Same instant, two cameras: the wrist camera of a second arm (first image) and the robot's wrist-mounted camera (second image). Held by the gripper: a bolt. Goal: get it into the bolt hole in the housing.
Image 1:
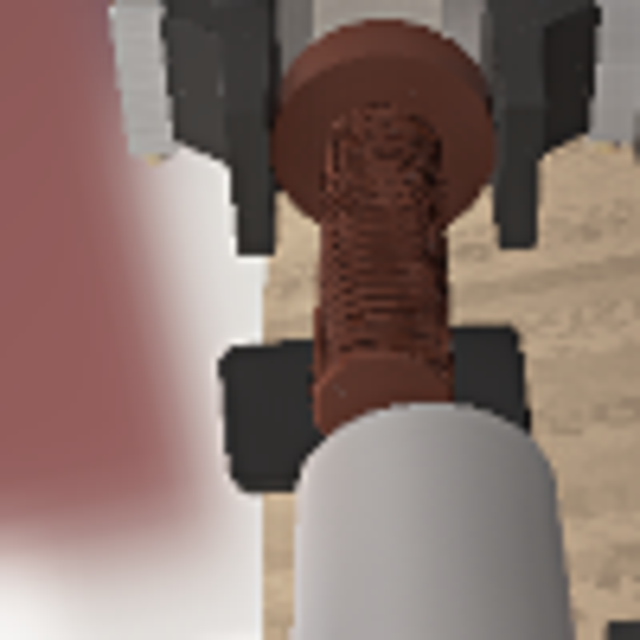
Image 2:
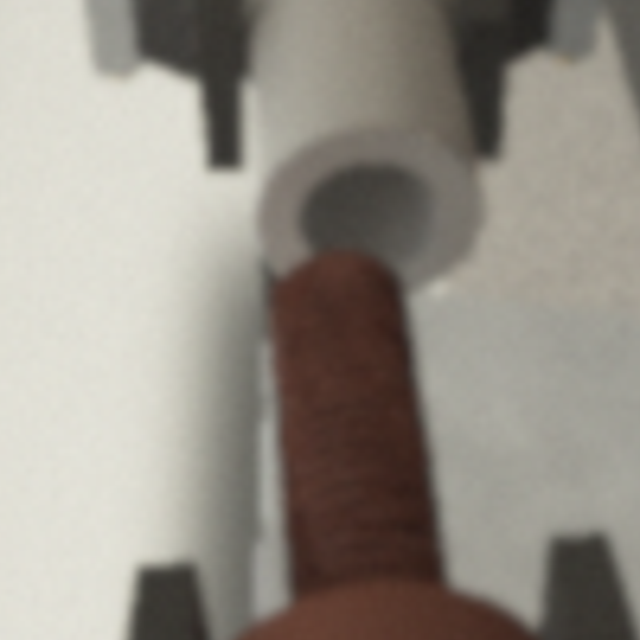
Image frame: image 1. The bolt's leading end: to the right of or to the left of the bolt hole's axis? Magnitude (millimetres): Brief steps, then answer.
Tip at (383, 409), bolt hole at (426, 497)
Gap along the axis ≈ 10.3 mm
Pushed straight in, it lands at (384, 476)
Its miss has a component of 41.8 px to the left
Scale that way ≈ 9.67 px/mm
Offset = 41.8 / 9.67 = 4.3 mm
So: 4.3 mm left
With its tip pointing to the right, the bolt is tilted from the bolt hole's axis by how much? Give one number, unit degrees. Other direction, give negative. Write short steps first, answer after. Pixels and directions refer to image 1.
Tip at (383, 409)
50 mm back along its center line: (383, 161)
If it were straight, that would be at (378, 161)
The difference has a component of 5.2 px to the right
At about 7.52 px/mm, that's 5.2 / 7.52 = 0.7 mm
Its tail end leans asin(0.7 / 50) = 1° that way, so its tip points to the left
So: -1
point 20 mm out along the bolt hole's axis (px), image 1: (420, 372)
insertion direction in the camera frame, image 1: [0.05, 0.79, -0.61]
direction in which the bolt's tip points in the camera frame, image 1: [0.03, 0.79, -0.61]
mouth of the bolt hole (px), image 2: (369, 219)
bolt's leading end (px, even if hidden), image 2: (338, 300)
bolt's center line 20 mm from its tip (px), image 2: (351, 426)
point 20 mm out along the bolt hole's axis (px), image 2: (382, 334)
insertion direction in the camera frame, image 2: [-0.09, -0.80, 0.60]
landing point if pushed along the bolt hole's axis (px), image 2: (333, 243)
